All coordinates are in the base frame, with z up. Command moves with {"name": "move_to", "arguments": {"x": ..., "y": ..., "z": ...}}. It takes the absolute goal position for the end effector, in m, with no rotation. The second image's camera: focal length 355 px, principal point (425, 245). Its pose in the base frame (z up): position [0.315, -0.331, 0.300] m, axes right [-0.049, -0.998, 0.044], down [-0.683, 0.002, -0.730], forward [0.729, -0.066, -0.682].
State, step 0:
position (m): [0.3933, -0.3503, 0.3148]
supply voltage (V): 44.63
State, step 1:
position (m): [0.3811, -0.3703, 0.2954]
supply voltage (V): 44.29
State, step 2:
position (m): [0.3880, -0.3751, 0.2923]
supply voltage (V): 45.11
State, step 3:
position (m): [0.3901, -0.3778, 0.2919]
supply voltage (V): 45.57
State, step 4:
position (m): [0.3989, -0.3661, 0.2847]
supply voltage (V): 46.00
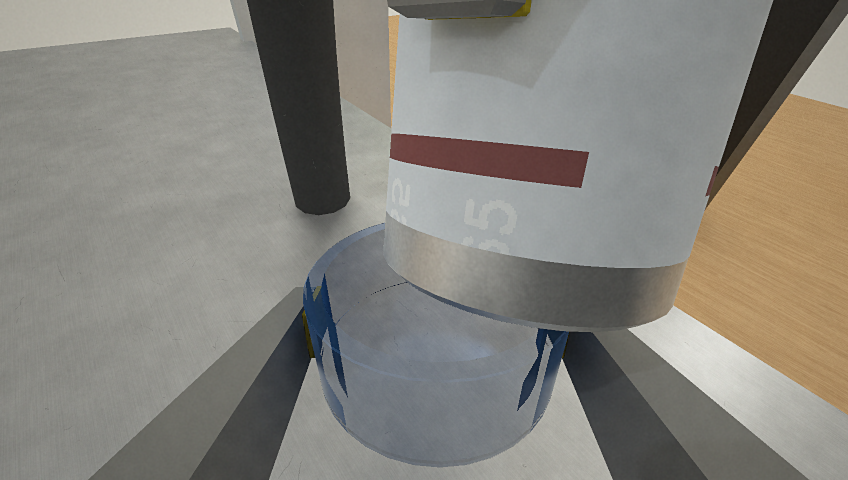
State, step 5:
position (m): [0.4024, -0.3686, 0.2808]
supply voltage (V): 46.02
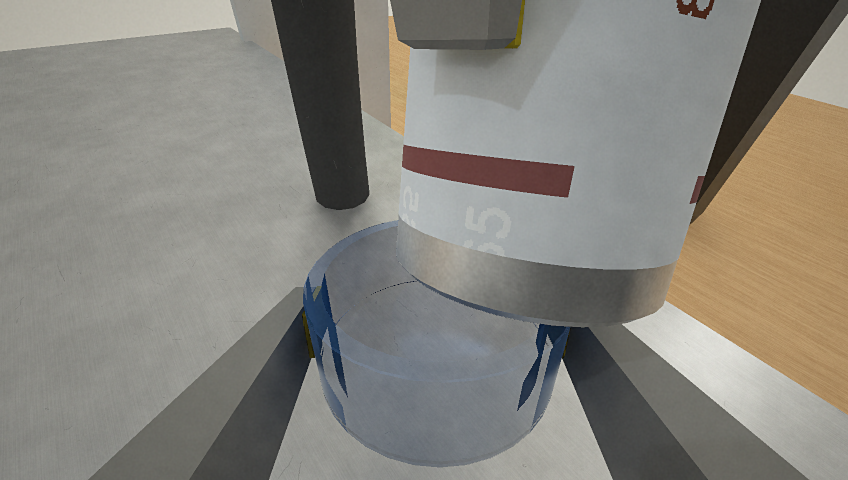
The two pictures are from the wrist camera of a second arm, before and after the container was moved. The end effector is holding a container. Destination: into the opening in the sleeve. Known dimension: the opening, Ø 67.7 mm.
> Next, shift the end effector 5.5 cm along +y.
{"name": "move_to", "arguments": {"x": 0.4024, "y": -0.3136, "z": 0.2808}}
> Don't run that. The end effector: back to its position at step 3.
{"name": "move_to", "arguments": {"x": 0.3901, "y": -0.3778, "z": 0.2919}}
